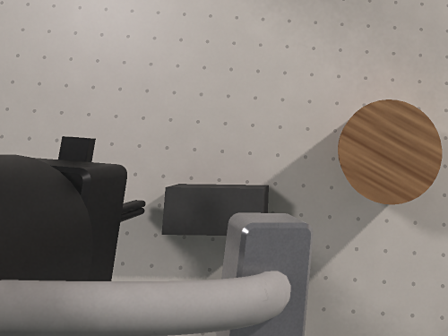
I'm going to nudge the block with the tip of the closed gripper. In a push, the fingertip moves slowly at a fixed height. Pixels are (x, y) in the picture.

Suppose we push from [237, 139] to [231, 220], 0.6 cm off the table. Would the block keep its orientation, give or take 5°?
No.
